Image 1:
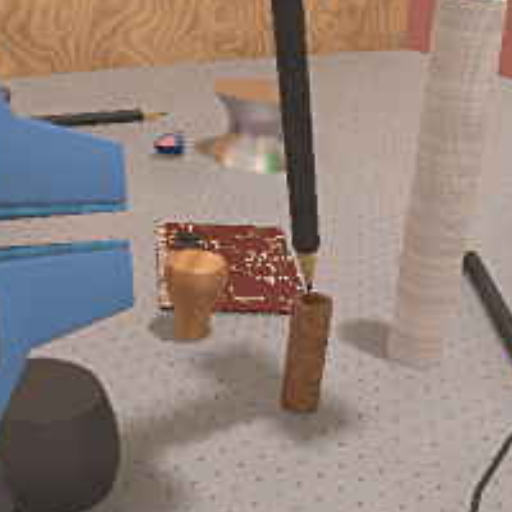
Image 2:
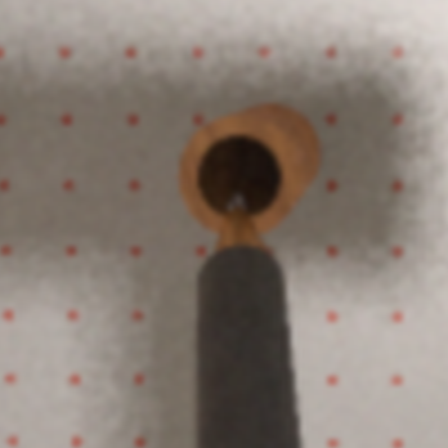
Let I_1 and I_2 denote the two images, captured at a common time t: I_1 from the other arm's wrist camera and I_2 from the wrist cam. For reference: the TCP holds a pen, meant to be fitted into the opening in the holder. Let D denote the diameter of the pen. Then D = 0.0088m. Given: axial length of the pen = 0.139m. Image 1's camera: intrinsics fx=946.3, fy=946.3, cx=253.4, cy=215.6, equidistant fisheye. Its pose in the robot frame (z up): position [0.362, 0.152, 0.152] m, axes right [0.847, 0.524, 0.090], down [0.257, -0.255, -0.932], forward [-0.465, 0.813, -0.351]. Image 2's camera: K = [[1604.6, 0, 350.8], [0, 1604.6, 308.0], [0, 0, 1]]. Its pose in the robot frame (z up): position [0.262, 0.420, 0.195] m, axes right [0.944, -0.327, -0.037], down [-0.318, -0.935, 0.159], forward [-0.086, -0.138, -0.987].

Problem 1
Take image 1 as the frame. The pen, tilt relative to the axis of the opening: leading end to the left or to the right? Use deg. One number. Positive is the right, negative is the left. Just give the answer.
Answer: +8.2

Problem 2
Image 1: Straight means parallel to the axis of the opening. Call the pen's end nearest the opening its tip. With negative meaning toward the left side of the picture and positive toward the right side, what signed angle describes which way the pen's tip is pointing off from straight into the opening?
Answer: +8.2°

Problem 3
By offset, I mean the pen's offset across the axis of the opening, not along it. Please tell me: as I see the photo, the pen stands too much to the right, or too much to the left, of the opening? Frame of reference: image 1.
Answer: Too much to the left

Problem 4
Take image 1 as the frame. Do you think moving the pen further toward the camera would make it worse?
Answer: Yes

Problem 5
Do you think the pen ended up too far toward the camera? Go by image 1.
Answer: Yes

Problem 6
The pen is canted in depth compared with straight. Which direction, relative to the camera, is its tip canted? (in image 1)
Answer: Away from the camera

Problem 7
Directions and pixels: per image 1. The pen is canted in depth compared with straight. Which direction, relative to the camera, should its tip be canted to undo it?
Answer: Toward the camera
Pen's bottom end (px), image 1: [309, 293]
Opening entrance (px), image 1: [313, 300]
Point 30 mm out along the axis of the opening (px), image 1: [323, 216]
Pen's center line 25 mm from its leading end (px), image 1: [305, 235]
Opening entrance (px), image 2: [239, 177]
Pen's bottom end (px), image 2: [237, 198]
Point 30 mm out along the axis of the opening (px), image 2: [205, 202]
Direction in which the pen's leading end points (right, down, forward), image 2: [-0.08, -0.47, 0.88]
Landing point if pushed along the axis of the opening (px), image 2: [240, 195]
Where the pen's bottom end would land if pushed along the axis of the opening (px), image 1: [308, 301]

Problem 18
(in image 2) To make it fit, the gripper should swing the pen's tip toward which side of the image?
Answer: Right

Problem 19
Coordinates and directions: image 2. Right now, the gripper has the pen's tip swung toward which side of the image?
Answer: Left

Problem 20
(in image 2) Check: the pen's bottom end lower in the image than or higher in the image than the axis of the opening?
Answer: Lower
